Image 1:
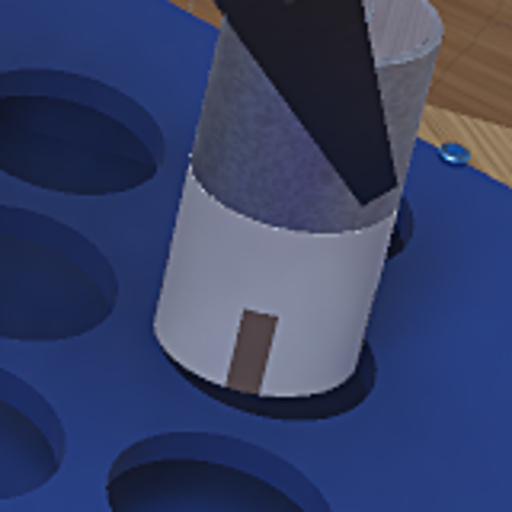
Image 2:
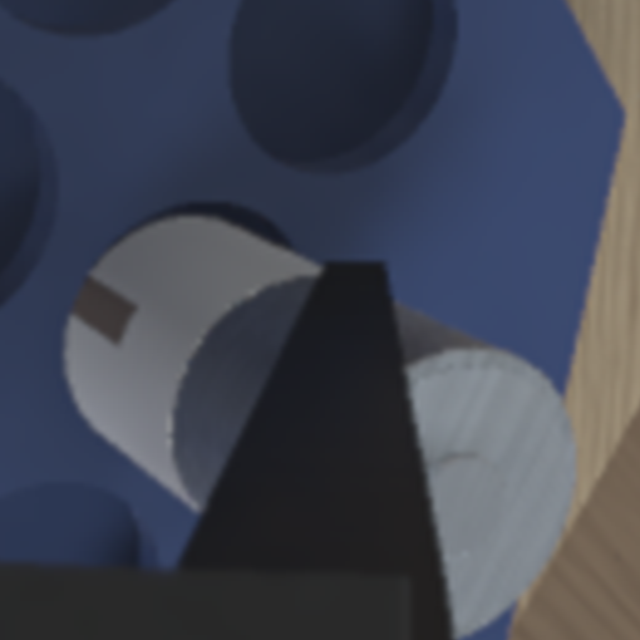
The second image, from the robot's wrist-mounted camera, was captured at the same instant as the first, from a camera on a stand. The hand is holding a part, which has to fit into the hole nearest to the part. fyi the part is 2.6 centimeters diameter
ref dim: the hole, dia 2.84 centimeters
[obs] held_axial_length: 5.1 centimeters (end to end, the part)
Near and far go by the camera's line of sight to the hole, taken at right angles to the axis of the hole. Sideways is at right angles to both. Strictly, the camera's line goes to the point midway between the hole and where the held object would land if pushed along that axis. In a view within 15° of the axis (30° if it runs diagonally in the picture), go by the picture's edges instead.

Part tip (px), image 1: (255, 341)
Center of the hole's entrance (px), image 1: (266, 348)
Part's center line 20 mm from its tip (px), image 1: (286, 212)
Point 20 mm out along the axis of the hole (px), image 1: (307, 230)
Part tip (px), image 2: (179, 337)
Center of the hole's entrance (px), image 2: (190, 328)
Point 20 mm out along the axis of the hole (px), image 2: (285, 404)
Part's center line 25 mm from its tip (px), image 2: (297, 411)
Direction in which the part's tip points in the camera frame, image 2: [-0.55, -0.08, 0.83]
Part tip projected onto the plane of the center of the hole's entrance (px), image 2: (173, 332)
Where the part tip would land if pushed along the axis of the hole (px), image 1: (252, 349)
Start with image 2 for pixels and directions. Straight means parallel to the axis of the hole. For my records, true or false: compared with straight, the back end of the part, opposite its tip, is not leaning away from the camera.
True
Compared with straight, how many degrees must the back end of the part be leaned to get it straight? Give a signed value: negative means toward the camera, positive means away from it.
+5°
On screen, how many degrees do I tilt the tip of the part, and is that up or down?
4°, up
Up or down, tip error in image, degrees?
Down 4°
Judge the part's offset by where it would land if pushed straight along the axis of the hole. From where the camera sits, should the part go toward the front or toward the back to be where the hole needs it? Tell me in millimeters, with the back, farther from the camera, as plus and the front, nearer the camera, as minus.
+1.4 mm
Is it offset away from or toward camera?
Toward
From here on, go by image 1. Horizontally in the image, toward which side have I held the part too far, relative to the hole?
The left.
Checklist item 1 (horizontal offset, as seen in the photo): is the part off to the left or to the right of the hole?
Left
